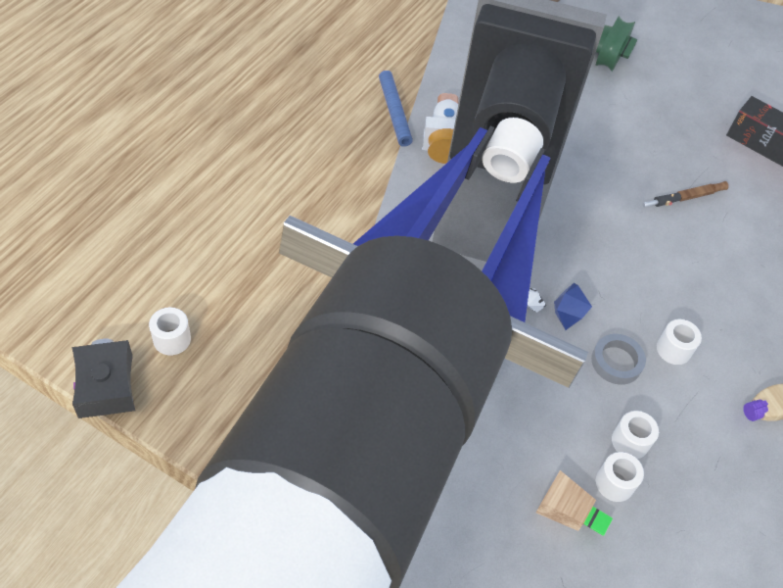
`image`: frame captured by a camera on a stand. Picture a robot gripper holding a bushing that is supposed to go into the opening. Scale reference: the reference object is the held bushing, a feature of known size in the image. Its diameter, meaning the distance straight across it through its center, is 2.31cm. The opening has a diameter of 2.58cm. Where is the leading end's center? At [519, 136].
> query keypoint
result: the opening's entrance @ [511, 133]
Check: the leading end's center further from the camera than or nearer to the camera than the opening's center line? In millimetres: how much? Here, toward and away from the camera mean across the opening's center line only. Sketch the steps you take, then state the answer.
Leading end at [519, 136], opening at [511, 133]
Gap along the axis ≈ 14.2 mm
Pushed straight in, it lands at [525, 116]
Its miss has a component of 20.3 px nearer to the camera
Scale that way ≈ 1.55 px/mm
Offset = 20.3 / 1.55 = 13.1 mm
Answer: nearer, 13.1 mm
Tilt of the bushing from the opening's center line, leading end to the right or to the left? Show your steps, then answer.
Leading end at [519, 136]
10 mm back along its center line: [512, 151]
If it were straight, that would be at [515, 151]
The difference has a component of 3.3 px to the left
At about 2.17 px/mm, that's 3.3 / 2.17 = 1.5 mm
Its tail end leans asin(1.5 / 10) = 9° that way, so its leading end points to the right
Answer: right
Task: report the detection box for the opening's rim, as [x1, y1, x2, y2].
[485, 113, 537, 153]
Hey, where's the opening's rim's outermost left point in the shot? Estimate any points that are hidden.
[485, 126]
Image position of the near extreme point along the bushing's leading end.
[524, 120]
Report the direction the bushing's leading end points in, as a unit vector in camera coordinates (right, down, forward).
[0.42, -0.77, 0.49]
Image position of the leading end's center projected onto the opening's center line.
[505, 153]
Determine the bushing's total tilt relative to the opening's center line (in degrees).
10 deg
